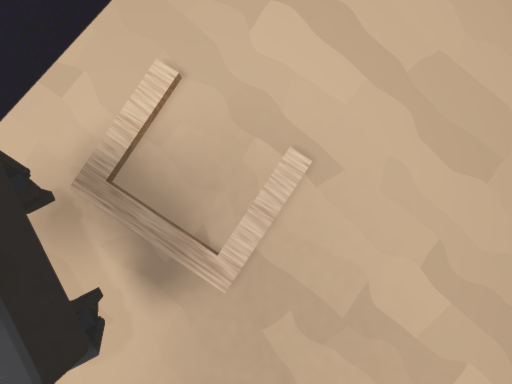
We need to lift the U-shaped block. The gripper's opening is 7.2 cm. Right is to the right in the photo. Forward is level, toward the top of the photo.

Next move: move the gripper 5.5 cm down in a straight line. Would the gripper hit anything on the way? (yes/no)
yes
